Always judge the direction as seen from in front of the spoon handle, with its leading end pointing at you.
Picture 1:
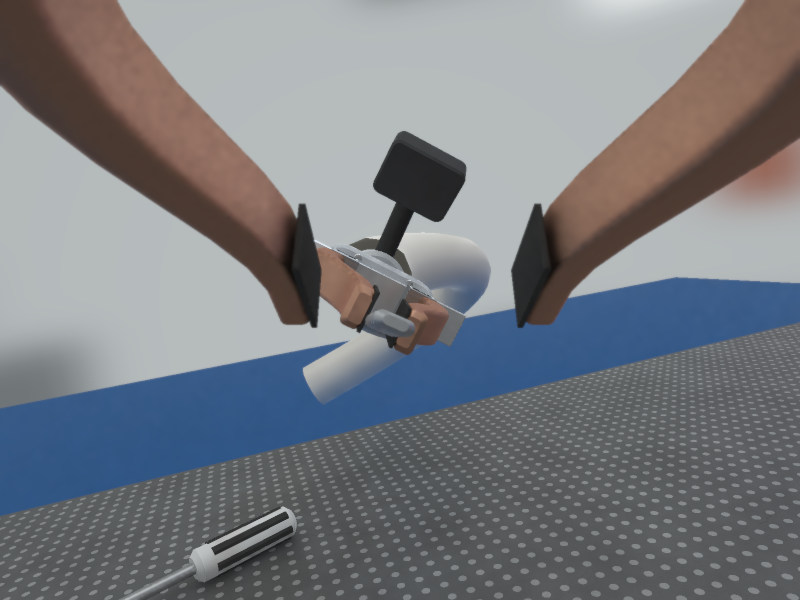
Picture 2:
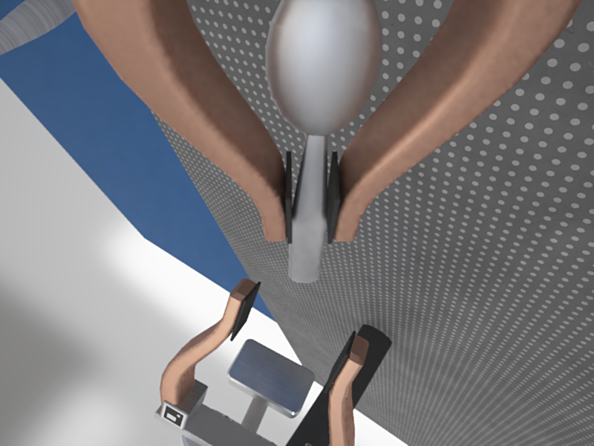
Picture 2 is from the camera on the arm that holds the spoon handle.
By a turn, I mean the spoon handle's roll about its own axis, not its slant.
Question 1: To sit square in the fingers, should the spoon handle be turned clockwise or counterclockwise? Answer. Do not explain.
clockwise
